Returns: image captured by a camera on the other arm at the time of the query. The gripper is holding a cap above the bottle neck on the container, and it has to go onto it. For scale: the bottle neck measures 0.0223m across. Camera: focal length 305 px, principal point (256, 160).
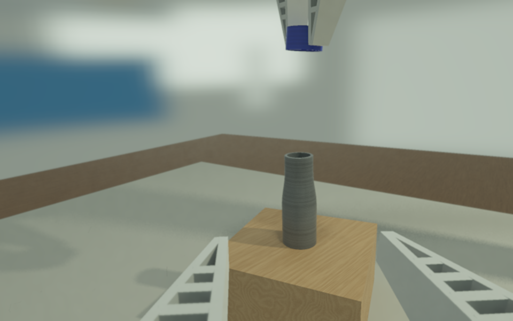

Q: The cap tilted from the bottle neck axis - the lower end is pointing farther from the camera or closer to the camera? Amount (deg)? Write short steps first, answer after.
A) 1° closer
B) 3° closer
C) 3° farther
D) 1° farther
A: If it were straight, the cap would be seen about 96° from end-on
It's seen about 93° from end-on
Its upper end leans 96 - 93 = 3° closer to the camera, so its lower end points farther from the camera
So: C
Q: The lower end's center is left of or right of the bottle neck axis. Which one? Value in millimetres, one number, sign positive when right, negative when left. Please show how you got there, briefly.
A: Lower end at (303, 50), bottle neck at (298, 155)
Gap along the axis ≈ 76.8 mm
Pushed straight on, it lands at (304, 153)
Its miss has a component of 5.4 px right
Scale that way ≈ 1.29 px/mm
Offset = 5.4 / 1.29 = 4.2 mm
So: 4.2
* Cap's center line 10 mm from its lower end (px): (304, 35)
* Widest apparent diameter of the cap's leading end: 37 px
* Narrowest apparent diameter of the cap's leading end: 2 px
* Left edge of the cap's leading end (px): (285, 50)
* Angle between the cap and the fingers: 0°
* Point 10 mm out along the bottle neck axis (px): (298, 142)
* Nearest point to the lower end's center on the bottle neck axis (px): (297, 50)
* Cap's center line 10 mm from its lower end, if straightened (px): (303, 36)
